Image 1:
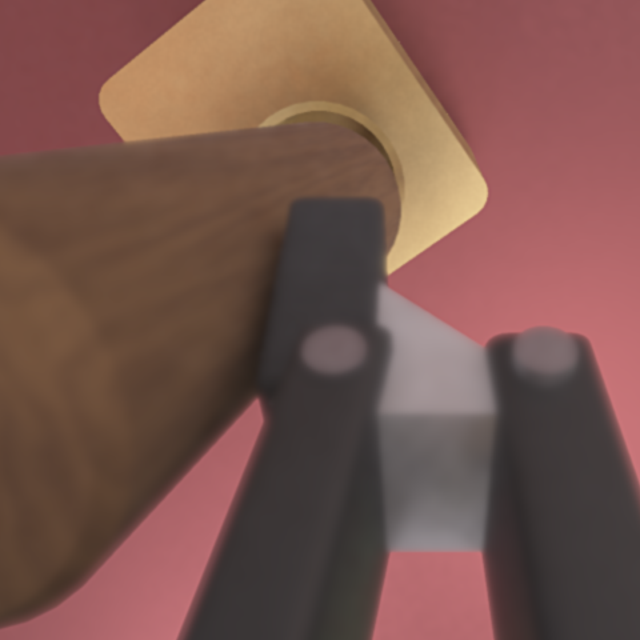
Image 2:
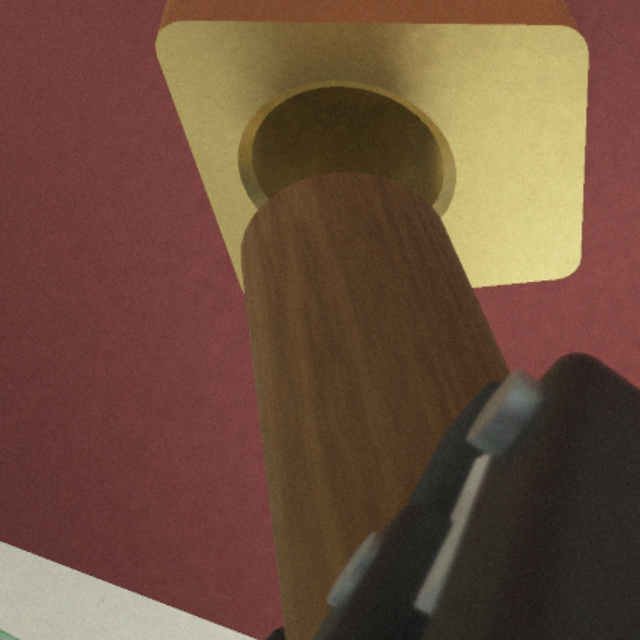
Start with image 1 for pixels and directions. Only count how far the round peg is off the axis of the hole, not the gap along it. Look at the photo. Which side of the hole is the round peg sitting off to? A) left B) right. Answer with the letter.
B
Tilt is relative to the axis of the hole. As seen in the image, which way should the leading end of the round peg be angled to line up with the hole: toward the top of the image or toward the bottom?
top
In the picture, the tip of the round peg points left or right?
right
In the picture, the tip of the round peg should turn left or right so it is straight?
left
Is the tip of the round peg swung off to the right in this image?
Yes.
